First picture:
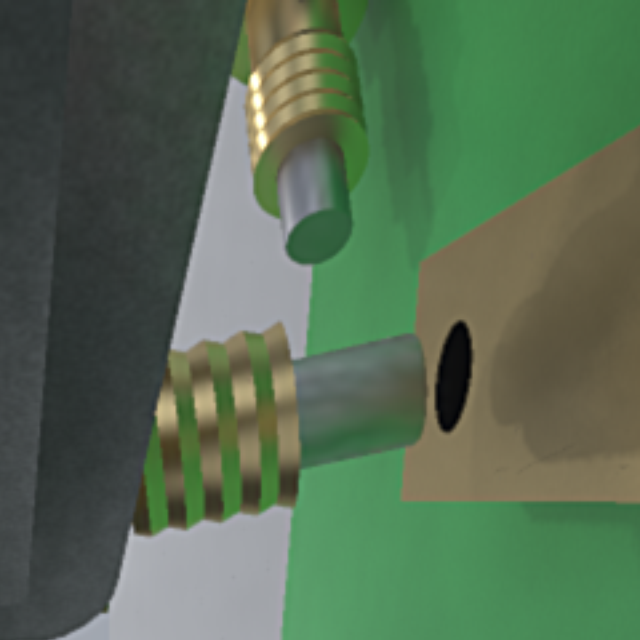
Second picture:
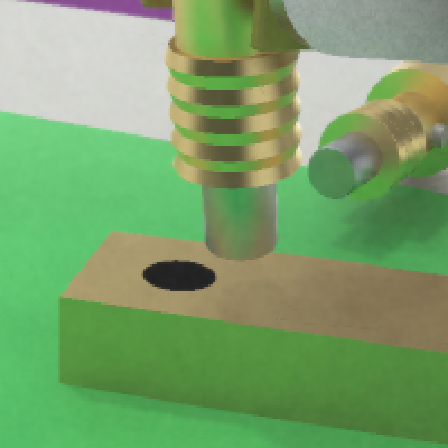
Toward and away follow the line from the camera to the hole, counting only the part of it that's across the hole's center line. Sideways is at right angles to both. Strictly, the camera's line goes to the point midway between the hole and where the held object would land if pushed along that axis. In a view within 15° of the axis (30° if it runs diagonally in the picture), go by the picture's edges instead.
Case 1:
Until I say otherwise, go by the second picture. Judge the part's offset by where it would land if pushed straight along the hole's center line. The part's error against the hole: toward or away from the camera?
Toward

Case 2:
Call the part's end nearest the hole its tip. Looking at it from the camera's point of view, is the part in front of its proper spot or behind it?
front

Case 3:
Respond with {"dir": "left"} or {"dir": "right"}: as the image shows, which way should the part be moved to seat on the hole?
{"dir": "left"}

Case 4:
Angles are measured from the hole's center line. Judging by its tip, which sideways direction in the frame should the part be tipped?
Left

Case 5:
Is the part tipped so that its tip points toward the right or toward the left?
Its tip points toward the right.

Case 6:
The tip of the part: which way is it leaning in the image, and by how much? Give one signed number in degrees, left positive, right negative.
-6°

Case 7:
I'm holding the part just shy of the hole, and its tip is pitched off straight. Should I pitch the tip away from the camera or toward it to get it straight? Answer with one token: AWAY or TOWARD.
TOWARD

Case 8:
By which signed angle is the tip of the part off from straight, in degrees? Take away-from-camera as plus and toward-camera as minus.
+6°
